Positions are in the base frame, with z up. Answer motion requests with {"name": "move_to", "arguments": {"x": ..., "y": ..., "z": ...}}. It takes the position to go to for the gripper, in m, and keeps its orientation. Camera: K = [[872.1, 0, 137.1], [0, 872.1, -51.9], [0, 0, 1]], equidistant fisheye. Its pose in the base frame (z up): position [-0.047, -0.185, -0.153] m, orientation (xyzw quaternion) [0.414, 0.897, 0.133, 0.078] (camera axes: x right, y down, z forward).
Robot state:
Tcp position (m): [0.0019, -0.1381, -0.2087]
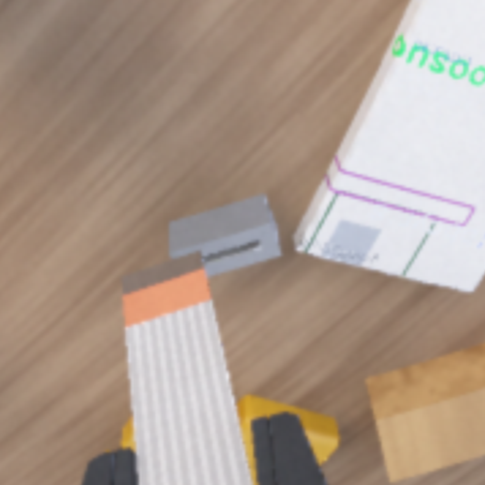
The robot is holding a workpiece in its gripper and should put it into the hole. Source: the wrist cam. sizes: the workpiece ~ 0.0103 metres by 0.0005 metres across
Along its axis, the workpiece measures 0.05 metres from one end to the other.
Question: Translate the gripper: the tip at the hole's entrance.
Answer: {"name": "move_to", "arguments": {"x": 0.0087, "y": -0.1190, "z": -0.2335}}
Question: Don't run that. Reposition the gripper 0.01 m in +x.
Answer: {"name": "move_to", "arguments": {"x": 0.0119, "y": -0.1381, "z": -0.2087}}
